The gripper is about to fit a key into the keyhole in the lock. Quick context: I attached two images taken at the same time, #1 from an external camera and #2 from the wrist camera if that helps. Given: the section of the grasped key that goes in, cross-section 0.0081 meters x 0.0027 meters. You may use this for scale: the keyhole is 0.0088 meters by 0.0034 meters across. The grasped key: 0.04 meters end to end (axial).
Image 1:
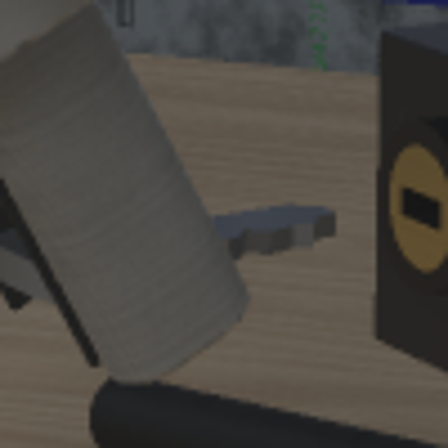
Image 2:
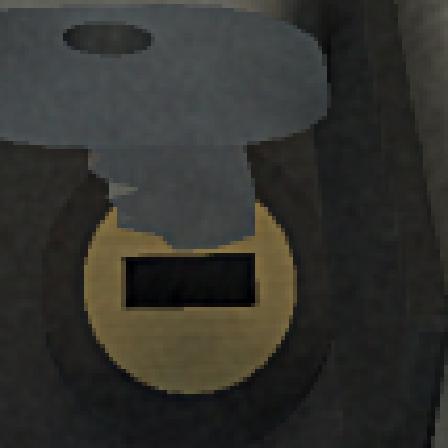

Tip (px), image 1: [329, 221]
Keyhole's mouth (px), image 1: [421, 208]
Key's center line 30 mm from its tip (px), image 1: [99, 260]
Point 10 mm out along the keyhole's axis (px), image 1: [342, 218]
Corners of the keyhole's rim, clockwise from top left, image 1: [401, 184], [441, 201], [440, 231], [401, 214]
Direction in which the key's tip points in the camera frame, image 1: [0.75, -0.05, 0.66]
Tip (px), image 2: [193, 227]
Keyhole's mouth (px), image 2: [189, 281]
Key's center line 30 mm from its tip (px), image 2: [127, 48]
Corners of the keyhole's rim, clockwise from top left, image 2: [122, 256], [254, 252], [257, 305], [123, 310]
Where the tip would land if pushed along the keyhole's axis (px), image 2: [191, 278]
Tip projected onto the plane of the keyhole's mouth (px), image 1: [420, 209]
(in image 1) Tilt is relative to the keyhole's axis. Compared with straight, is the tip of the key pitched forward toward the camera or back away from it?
The tip is pitched back away from the camera.
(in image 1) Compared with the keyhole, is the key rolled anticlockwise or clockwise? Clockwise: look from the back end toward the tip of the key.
Clockwise
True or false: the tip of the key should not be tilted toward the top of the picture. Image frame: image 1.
True
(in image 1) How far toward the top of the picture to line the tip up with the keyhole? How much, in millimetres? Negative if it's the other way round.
0.1
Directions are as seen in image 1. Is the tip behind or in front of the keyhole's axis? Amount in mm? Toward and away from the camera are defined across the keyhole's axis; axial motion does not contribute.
Behind, 0.1 mm
